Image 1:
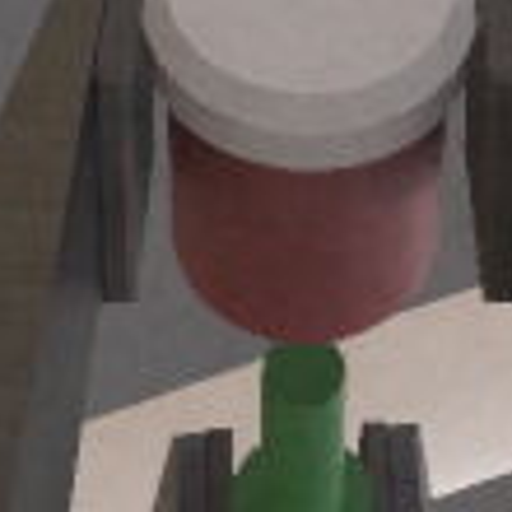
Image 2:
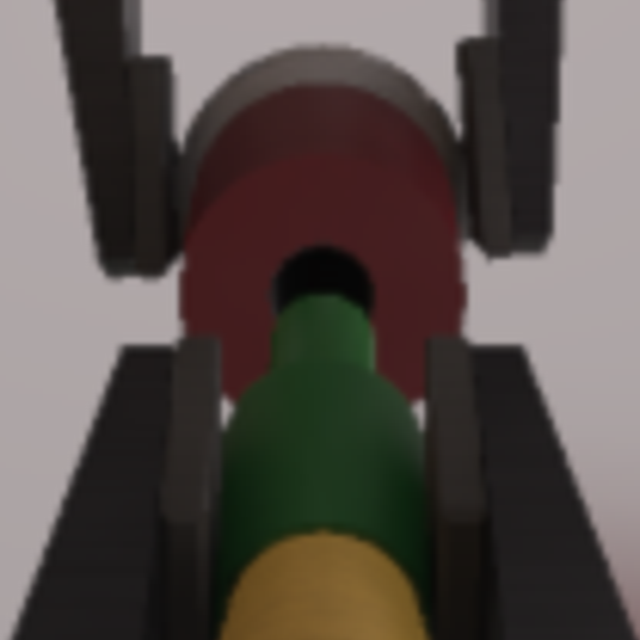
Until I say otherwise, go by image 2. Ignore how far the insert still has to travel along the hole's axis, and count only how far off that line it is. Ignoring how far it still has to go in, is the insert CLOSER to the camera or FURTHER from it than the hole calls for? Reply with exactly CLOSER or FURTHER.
CLOSER
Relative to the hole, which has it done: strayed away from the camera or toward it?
toward
